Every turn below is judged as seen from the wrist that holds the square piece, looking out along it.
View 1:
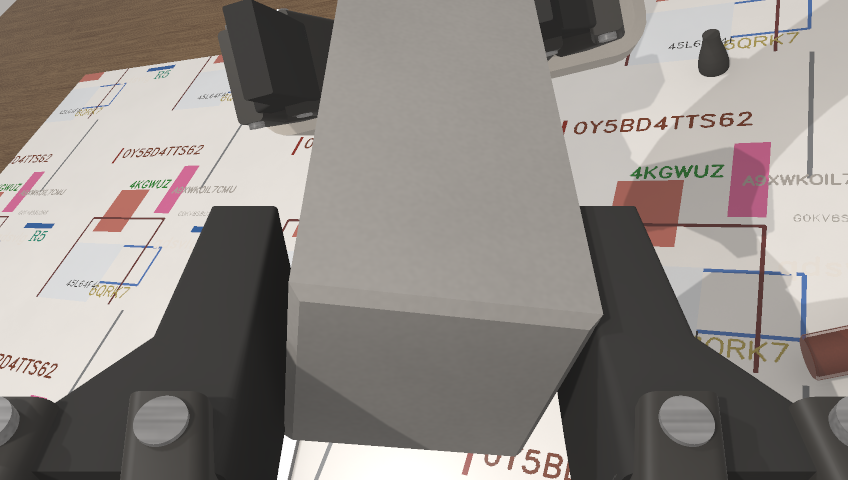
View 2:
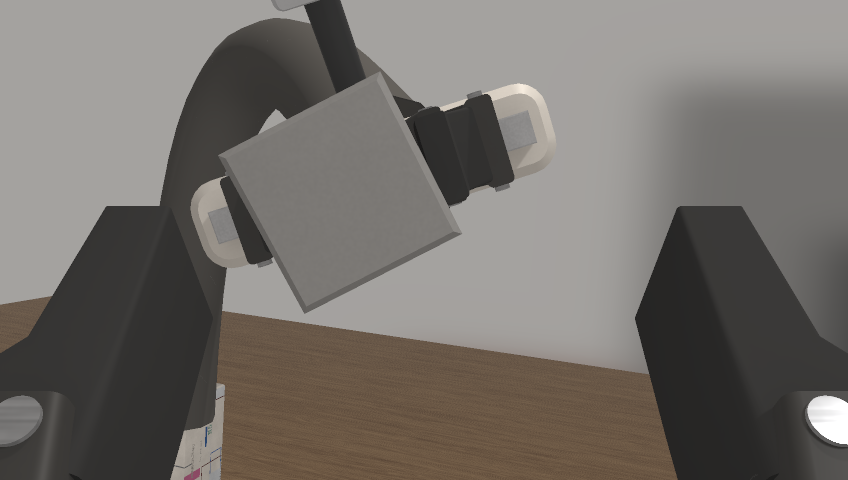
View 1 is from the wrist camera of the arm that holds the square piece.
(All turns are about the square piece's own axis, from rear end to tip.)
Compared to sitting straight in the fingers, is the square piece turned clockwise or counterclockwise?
Clockwise
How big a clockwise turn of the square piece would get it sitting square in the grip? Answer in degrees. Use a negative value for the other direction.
-9.4
